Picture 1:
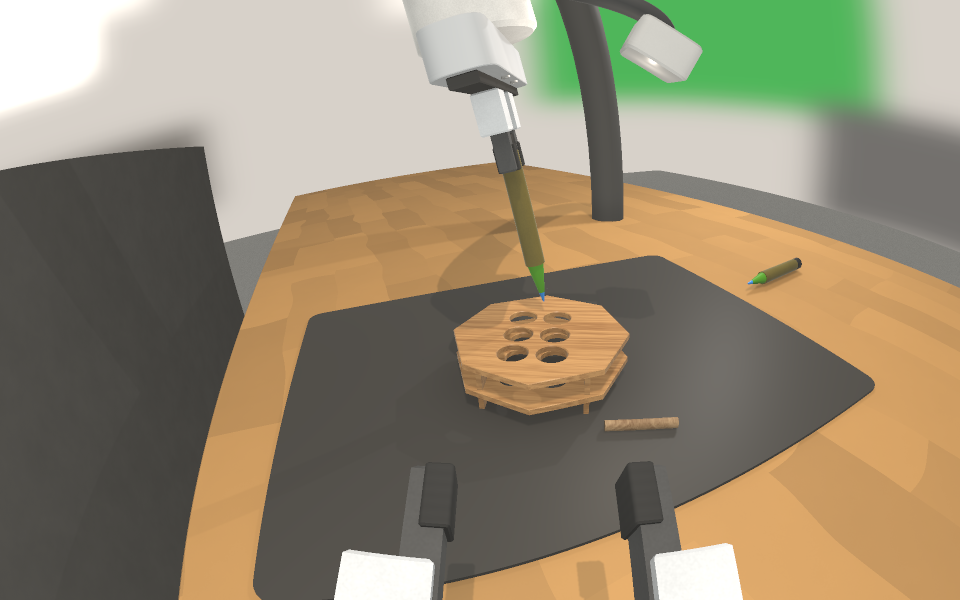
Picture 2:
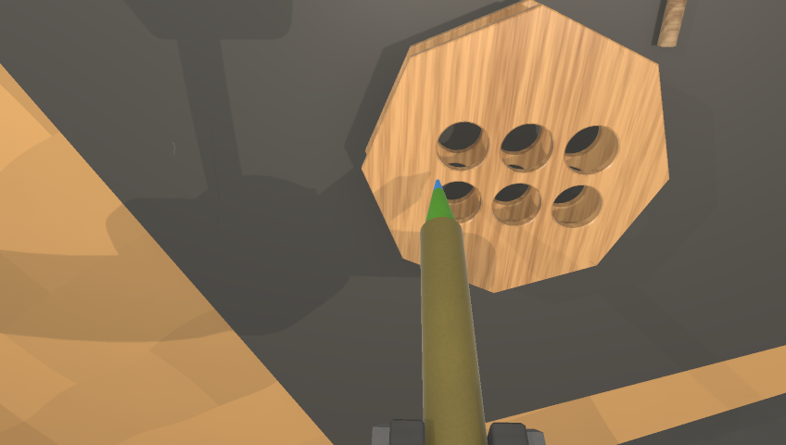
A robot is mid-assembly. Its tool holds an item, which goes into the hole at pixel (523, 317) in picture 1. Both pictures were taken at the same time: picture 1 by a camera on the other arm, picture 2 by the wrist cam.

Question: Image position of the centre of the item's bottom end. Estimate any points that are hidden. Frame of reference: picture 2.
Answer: (437, 180)

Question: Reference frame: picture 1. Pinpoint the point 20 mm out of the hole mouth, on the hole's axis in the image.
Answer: (521, 288)

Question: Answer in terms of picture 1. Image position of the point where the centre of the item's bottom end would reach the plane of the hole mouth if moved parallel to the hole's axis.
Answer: (544, 311)

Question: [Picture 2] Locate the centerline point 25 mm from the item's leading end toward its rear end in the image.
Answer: (440, 229)

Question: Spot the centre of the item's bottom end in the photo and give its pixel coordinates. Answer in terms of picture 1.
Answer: (543, 301)

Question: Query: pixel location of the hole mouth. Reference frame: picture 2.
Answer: (457, 203)

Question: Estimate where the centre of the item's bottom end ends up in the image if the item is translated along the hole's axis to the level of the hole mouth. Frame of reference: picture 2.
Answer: (436, 171)

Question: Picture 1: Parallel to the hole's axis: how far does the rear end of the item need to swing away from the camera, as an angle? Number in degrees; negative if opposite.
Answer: -1

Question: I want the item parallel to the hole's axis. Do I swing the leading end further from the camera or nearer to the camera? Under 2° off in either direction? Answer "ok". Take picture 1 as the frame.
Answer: ok

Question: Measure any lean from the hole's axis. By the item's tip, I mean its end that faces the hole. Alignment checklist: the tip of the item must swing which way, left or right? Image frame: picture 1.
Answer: left

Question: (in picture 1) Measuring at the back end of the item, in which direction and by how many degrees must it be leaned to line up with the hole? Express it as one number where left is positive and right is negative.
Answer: -10°

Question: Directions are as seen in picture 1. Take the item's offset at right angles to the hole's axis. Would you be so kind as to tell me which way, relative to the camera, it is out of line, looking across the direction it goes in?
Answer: Away from the camera

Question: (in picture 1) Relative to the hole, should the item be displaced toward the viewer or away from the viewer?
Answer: Toward the viewer

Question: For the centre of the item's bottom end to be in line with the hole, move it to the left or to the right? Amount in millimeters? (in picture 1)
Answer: 13.9 mm left

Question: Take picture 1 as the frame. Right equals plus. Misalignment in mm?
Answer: 13.9 mm

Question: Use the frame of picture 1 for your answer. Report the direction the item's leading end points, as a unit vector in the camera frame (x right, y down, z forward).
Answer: [0.25, 0.90, 0.36]

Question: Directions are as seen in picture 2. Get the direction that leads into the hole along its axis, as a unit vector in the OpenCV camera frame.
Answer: [0.04, -0.52, 0.85]

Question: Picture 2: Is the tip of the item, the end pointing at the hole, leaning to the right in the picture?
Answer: Yes

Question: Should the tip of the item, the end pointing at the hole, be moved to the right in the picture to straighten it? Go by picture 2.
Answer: No

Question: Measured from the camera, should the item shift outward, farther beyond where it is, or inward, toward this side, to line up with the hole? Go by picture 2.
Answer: Outward

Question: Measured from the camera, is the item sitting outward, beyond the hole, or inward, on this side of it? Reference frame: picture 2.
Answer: Inward
